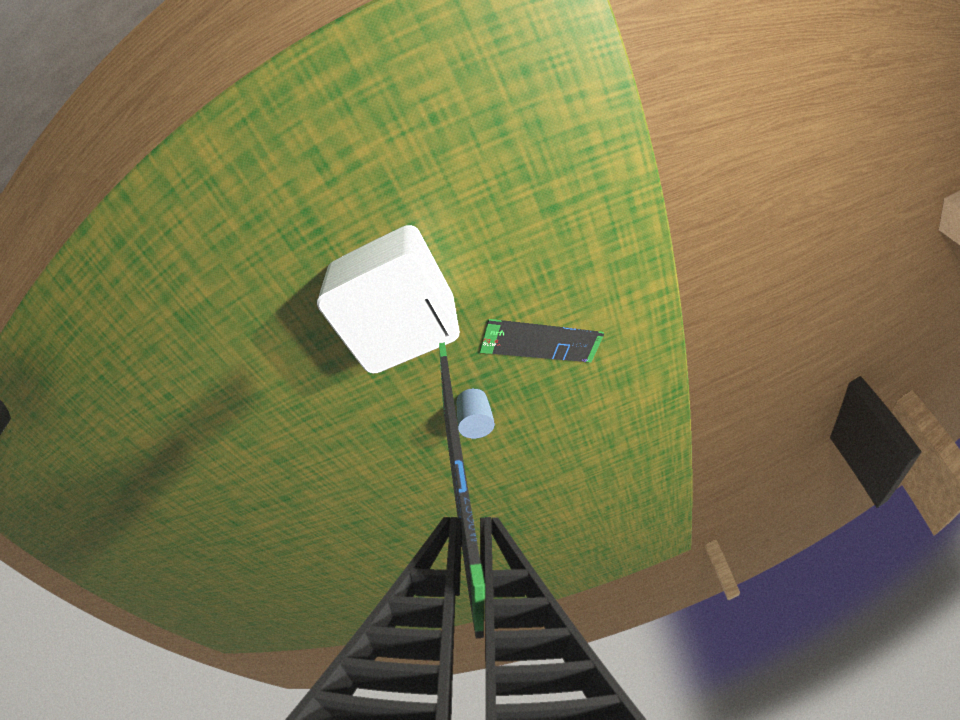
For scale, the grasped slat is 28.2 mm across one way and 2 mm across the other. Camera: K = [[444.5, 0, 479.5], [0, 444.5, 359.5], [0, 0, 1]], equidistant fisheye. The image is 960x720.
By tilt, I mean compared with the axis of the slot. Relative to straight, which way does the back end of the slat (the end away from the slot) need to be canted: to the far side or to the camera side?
Far side
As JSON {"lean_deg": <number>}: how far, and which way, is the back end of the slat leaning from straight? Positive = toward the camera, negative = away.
{"lean_deg": 7.1}
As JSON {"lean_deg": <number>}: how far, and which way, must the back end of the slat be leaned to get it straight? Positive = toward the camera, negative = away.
{"lean_deg": -7.1}
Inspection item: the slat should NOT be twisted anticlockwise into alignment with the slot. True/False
False
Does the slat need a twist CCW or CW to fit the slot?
It needs a 22.7° twist CCW.
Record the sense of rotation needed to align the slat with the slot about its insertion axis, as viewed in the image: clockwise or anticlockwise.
anticlockwise
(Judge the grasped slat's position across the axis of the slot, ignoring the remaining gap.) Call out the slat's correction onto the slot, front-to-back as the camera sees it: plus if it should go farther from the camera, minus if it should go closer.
+34.8 mm
